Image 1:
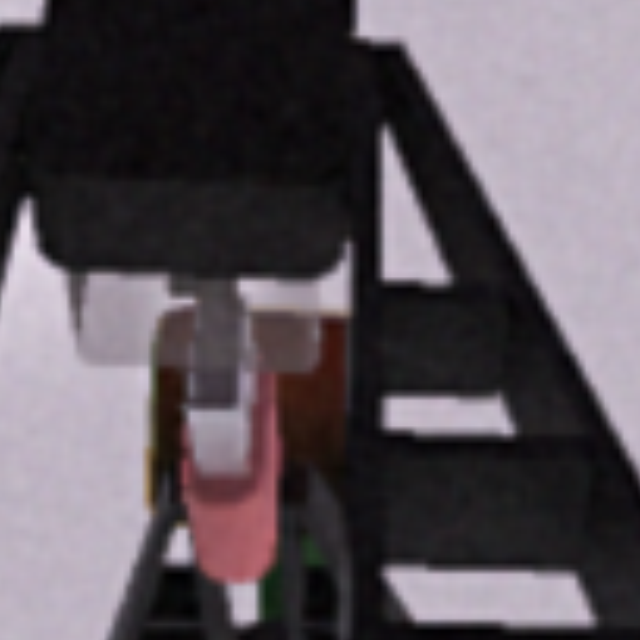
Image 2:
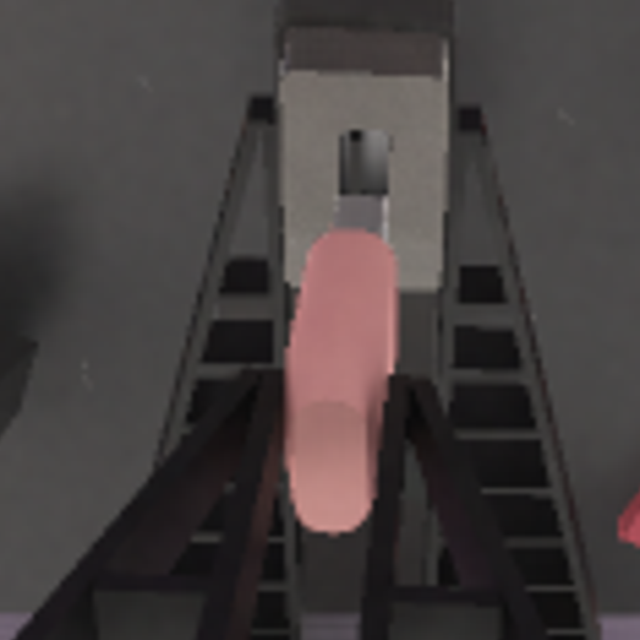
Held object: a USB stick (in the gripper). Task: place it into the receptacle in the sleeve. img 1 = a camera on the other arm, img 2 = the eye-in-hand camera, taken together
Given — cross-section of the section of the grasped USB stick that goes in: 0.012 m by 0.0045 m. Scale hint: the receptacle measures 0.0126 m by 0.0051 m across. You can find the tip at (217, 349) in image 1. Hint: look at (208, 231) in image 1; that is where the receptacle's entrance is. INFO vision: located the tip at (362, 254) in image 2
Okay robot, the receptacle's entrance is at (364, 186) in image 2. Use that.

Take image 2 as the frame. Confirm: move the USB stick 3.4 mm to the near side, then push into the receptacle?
Not yet. That move goes the wrong way. Tilt the USB stick's rear end 3° right, pivoting on its tip. Move the USB stick 3.4 mm to the far side. Then guide it straight in.
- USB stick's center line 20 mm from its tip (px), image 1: (233, 461)
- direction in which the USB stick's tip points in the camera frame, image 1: [0.03, -0.60, -0.80]
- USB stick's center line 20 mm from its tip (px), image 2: (345, 366)
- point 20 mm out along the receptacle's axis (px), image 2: (361, 276)
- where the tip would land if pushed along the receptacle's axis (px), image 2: (364, 156)
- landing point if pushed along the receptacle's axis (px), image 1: (212, 195)
